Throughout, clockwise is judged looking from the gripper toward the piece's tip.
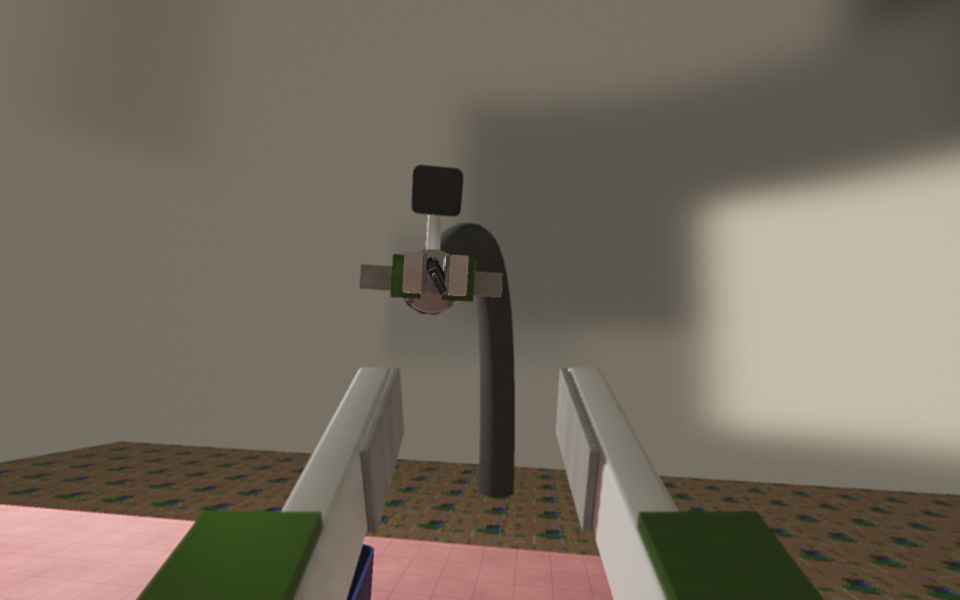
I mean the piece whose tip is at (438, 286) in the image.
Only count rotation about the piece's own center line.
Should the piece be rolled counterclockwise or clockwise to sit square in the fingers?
counterclockwise
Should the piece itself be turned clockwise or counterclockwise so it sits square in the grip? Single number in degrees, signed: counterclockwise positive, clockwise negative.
31.2
